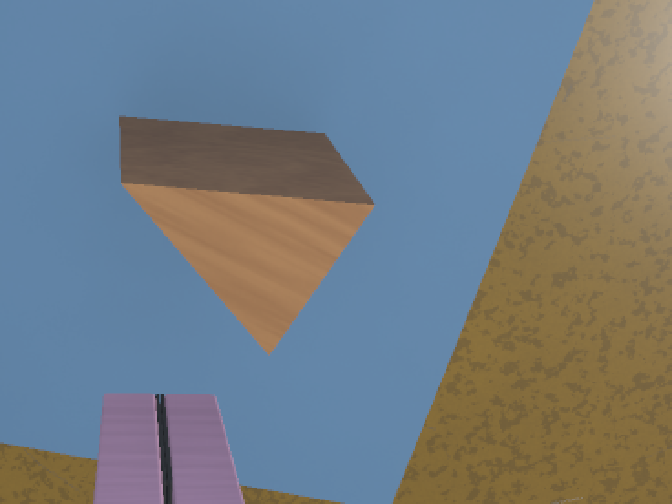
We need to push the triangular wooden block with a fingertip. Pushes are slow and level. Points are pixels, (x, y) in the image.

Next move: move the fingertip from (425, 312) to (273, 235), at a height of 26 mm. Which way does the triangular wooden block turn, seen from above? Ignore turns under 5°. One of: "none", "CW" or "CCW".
none
